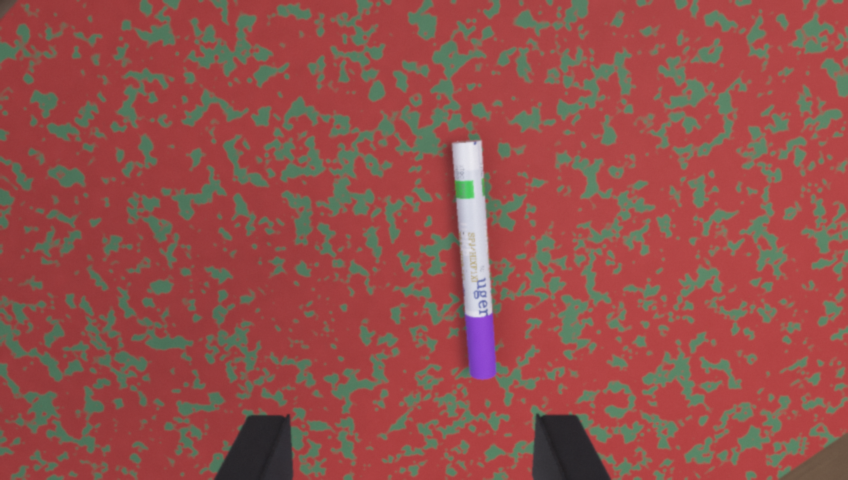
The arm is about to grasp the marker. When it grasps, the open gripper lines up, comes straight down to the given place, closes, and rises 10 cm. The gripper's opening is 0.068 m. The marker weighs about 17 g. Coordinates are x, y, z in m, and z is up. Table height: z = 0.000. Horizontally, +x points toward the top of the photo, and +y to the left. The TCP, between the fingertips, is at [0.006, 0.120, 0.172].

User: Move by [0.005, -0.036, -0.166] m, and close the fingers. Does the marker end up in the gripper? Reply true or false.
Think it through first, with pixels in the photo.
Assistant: Open fingertips: [417, 261] and [533, 261]
Their height above the table: 0.005 m
Way in: clear.
The fingers overlap it by 0.011 m from their tips.
Width at the pads: 0.017 m
Once gripped, the pads press on it head-on.
Weight: about 17 g
Center of mass: [475, 264], 0.001 m horizontally from the middle of where it's gripped
The pads can hold that.
Answer: true

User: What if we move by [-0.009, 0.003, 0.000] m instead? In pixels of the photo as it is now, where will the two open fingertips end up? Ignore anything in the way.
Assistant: [282, 473] and [521, 472]

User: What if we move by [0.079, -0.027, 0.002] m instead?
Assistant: [381, 162] and [659, 164]
